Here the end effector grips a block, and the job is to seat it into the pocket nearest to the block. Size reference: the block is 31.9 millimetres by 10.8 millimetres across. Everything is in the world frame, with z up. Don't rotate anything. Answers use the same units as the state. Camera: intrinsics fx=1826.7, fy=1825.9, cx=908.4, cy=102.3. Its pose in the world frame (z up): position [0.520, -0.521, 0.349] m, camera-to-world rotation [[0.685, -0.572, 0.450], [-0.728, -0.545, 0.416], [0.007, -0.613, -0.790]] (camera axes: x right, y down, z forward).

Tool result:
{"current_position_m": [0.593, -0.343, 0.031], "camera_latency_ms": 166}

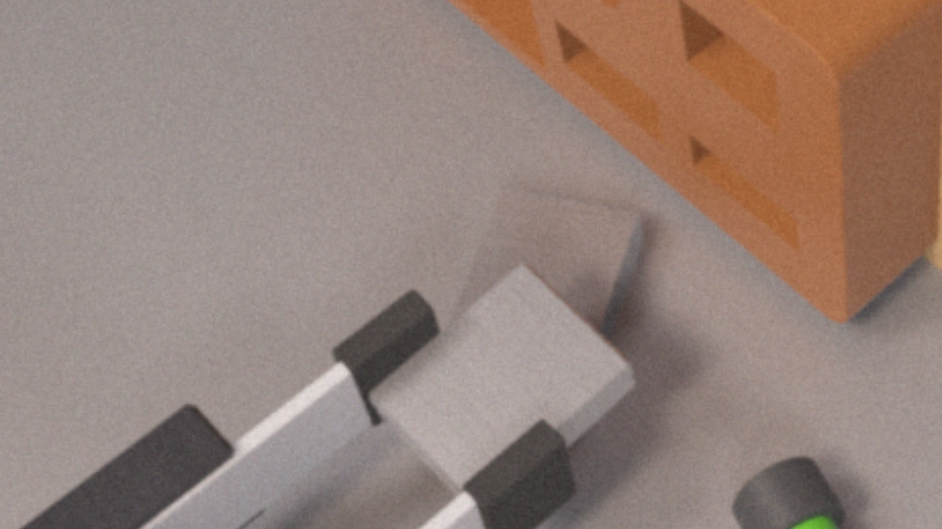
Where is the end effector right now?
[0.593, -0.343, 0.031]
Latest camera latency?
166 ms
